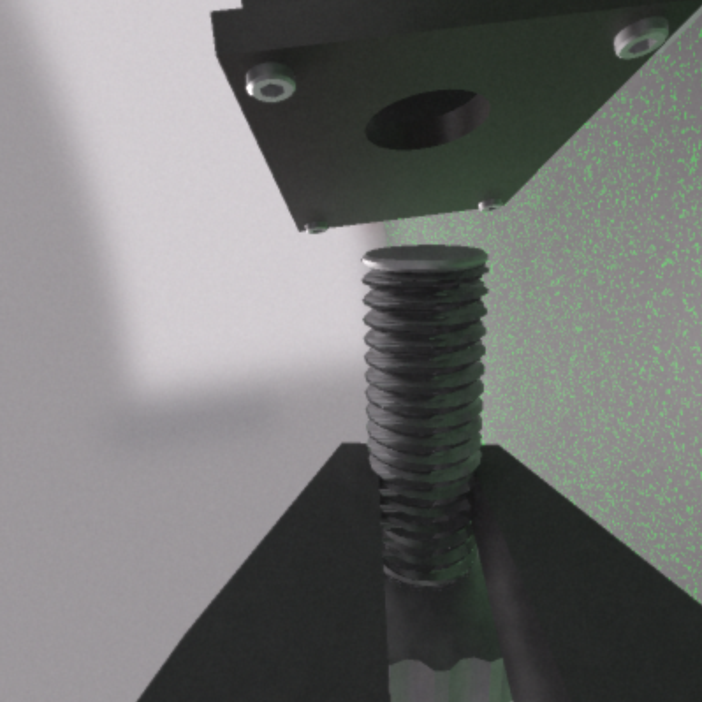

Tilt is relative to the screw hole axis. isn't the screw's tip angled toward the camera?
yes

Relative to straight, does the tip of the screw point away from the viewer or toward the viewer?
toward

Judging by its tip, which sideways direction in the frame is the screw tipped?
Right

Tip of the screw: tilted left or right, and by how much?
Right by 9°

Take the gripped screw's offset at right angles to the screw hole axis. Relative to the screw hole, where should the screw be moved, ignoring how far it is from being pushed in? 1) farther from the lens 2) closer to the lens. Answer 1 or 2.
1

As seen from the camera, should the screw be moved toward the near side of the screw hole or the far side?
far

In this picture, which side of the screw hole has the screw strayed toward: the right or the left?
It has strayed toward the left.

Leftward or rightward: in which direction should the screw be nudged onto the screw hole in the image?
Rightward

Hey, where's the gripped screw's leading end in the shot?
(424, 251)

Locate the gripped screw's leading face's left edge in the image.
(365, 252)

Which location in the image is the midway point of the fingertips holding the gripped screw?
(418, 455)

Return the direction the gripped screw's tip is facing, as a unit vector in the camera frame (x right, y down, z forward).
[-0.03, -0.95, -0.30]

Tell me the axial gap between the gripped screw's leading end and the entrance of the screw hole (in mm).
22.8

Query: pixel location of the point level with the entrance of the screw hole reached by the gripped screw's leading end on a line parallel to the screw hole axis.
(404, 106)

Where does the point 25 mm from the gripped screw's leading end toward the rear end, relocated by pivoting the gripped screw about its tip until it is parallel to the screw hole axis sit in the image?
(446, 413)
